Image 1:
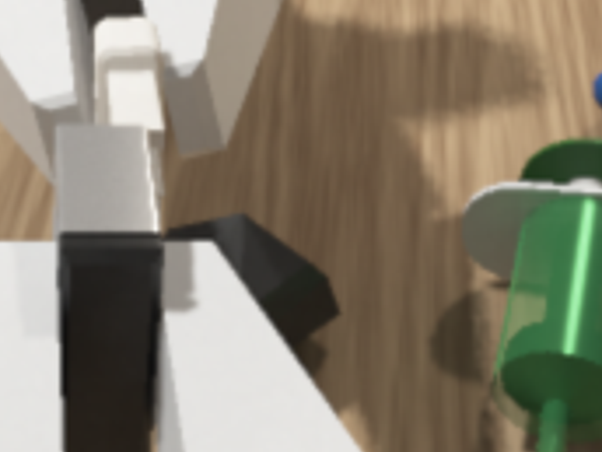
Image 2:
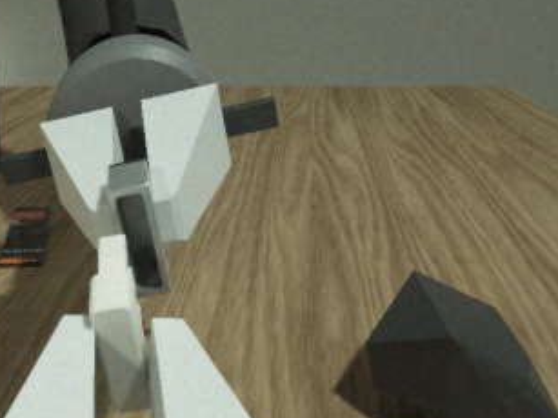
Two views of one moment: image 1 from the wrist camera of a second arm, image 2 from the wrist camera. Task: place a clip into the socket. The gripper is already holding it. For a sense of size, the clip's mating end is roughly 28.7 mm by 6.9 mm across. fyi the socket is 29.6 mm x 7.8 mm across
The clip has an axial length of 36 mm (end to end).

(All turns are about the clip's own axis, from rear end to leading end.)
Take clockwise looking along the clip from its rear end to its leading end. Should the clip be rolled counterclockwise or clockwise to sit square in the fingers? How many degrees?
Clockwise, 13°

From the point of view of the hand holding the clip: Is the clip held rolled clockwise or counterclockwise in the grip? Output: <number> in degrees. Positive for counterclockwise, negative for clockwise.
+13

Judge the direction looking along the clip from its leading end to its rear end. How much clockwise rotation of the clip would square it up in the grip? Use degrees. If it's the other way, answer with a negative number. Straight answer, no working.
-13

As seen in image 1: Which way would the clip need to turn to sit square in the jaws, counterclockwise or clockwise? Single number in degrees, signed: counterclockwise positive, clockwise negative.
+13
